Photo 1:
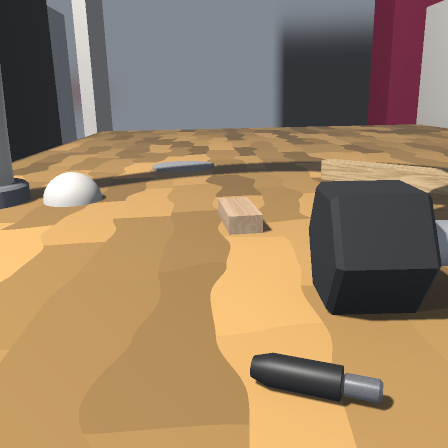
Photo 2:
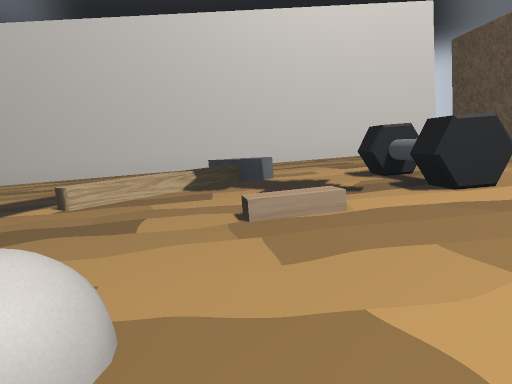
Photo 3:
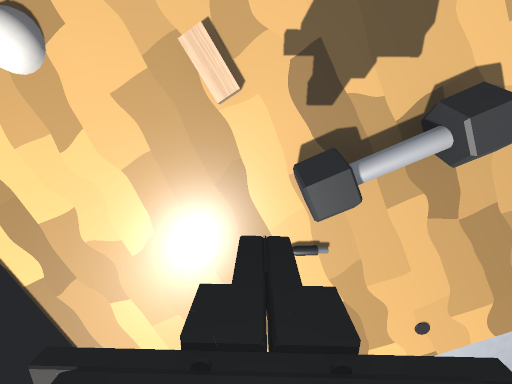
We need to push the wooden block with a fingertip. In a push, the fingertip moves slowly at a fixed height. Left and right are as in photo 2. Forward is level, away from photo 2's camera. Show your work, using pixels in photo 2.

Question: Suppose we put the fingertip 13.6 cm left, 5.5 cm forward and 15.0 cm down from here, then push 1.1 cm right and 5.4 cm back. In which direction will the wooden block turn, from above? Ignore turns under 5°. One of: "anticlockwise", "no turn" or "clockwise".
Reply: Center of mass: (292, 202)
Path: (285, 189) to (305, 197)
Looking along the push, its line passes 1.1 cm left of the center of mass.
Pushing on the left turns it clockwise.
Answer: clockwise
